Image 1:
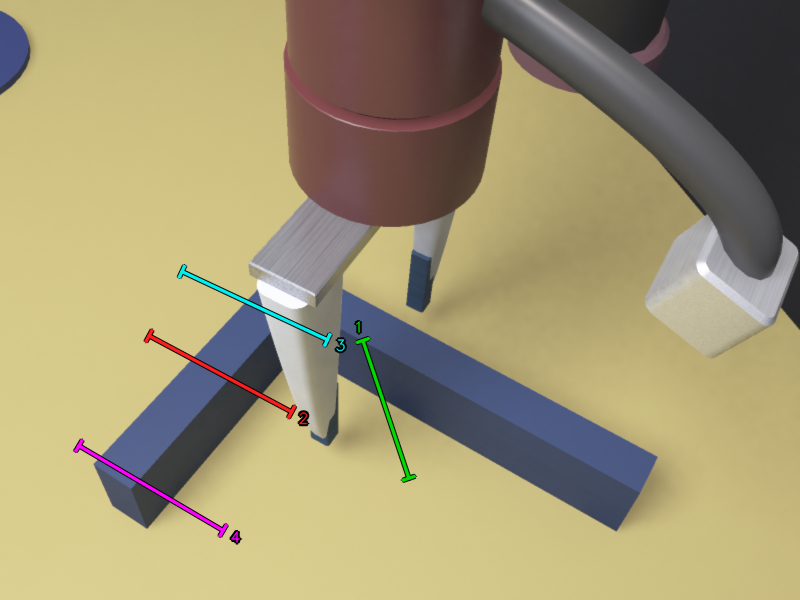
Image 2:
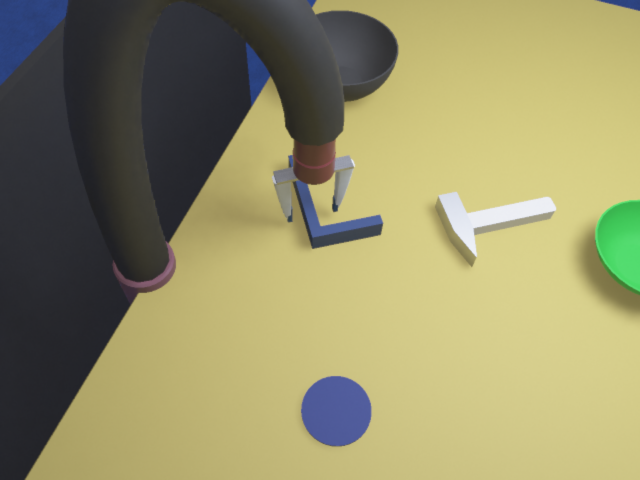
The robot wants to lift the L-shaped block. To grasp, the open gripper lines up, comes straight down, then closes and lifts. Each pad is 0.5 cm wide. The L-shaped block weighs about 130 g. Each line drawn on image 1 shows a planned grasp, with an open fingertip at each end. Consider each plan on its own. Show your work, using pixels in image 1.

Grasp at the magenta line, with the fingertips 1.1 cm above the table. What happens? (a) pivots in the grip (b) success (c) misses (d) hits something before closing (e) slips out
Open fingertips: (78, 445) and (223, 530)
Way in: clear.
The fingers overlap it by 2.3 cm from their tips.
Width at the pads: 1.6 cm
Once gripped, the pads press on it head-on.
Weight: about 130 g
Center of mass: (359, 394), 8.7 cm horizontally from the middle of where it's gripped
The pads can hold that.
Answer: b

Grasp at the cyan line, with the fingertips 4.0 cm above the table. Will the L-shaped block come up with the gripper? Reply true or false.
Open fingertips: (181, 271) and (327, 339)
Way in: clear.
Between the pads: nothing. They close 0.7 cm short of it.
Answer: false

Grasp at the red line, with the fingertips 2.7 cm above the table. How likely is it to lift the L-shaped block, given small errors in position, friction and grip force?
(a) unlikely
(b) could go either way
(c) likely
Open fingertips: (149, 335) and (291, 411)
Way in: clear.
The fingers overlap it by 0.6 cm from their tips.
Width at the pads: 1.6 cm
Once gripped, the pads press on it head-on.
Weight: about 130 g
Center of mass: (359, 394), 5.4 cm horizontally from the middle of where it's gripped
The pads can hold that.
Answer: c
